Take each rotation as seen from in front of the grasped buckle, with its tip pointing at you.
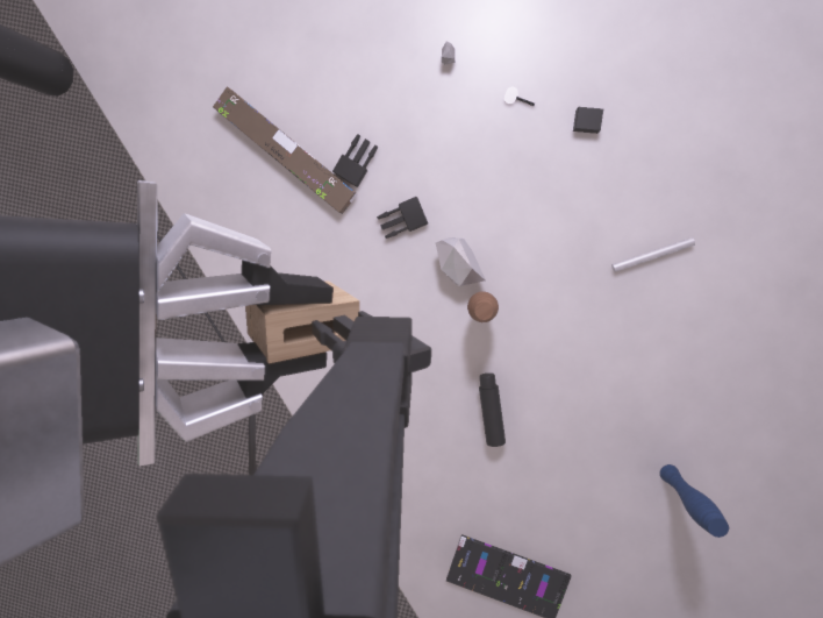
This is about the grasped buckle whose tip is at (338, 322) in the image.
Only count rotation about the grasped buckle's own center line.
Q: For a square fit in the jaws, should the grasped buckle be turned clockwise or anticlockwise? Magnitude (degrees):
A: clockwise, 3°
